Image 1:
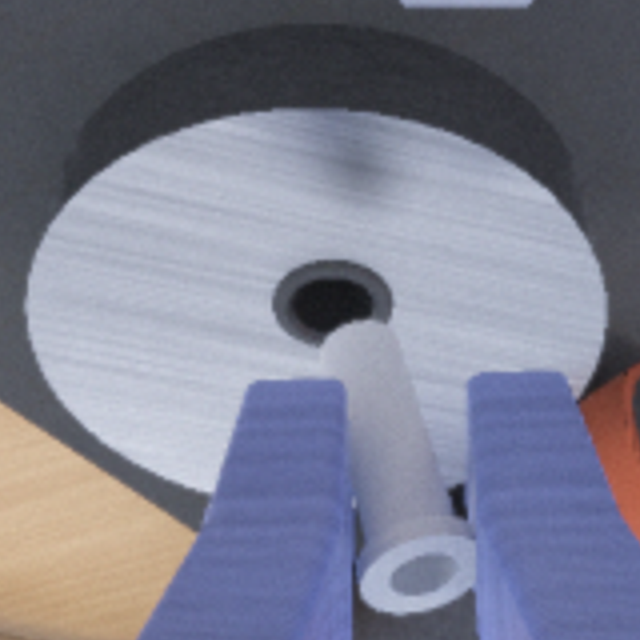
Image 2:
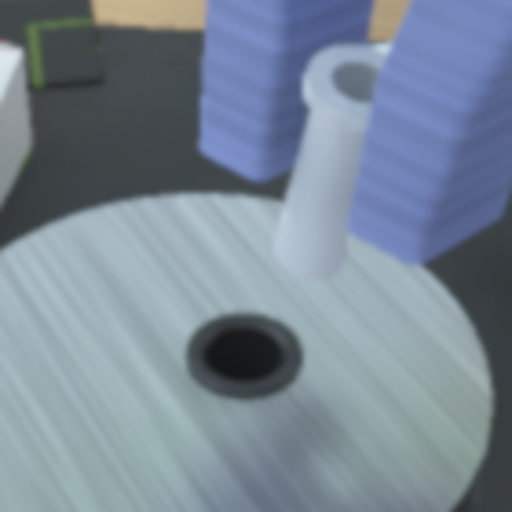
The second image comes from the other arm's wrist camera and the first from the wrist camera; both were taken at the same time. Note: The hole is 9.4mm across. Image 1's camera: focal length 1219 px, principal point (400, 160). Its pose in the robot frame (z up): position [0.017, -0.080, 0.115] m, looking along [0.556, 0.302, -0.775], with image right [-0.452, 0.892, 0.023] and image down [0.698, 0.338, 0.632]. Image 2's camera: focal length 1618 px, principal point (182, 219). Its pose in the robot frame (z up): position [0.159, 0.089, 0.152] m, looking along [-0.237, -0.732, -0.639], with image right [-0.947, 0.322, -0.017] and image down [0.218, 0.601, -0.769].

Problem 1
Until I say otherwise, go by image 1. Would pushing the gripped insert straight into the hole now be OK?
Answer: No. Swing the gripped insert's rear end 12° to the left, pivoting on its leading end. Move the gripped insert 3.0 mm to the left and 7.4 mm further from the camera. Then slide it straight in.
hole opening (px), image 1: (332, 310)
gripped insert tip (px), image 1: (359, 349)
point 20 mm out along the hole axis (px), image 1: (328, 452)
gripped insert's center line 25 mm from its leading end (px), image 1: (418, 556)
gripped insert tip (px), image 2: (309, 252)
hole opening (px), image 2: (244, 349)
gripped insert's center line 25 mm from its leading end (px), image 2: (356, 95)
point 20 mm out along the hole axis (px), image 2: (245, 220)
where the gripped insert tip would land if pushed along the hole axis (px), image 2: (305, 332)
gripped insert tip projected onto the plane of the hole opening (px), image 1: (359, 264)
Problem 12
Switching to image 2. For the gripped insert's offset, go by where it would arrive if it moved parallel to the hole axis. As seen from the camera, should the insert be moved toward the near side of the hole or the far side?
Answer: near
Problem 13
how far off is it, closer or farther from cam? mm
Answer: farther, 3.4 mm
